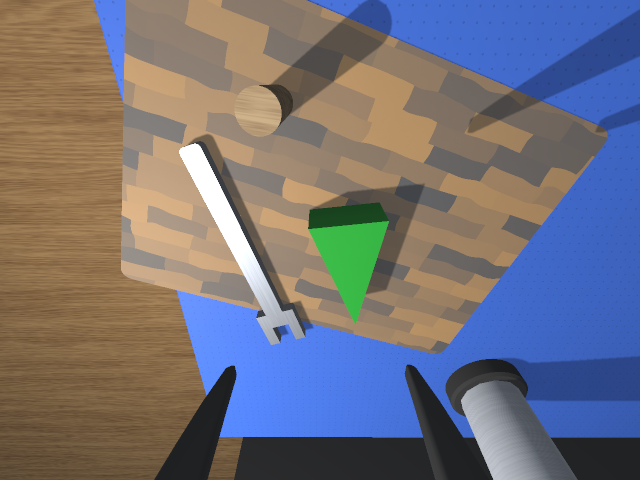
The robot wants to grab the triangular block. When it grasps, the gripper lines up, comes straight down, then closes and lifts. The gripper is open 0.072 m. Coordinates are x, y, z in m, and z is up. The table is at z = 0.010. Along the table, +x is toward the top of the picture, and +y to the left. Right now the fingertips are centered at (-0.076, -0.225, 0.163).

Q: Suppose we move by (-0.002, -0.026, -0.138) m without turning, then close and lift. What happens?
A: It's held firmly, and lifts cleanly.

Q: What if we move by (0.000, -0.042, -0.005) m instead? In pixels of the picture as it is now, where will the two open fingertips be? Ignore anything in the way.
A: (334, 359) and (497, 358)

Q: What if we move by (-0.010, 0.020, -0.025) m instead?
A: (211, 341) and (350, 341)

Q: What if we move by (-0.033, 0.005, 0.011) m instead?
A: (227, 441) and (389, 440)

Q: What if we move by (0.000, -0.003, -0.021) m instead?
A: (253, 333) and (401, 332)

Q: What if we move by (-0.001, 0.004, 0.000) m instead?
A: (226, 371) and (395, 370)

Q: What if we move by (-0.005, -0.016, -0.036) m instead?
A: (284, 319) and (417, 318)

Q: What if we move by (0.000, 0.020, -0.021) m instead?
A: (206, 333) and (354, 332)

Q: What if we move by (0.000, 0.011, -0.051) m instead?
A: (238, 293) and (362, 292)
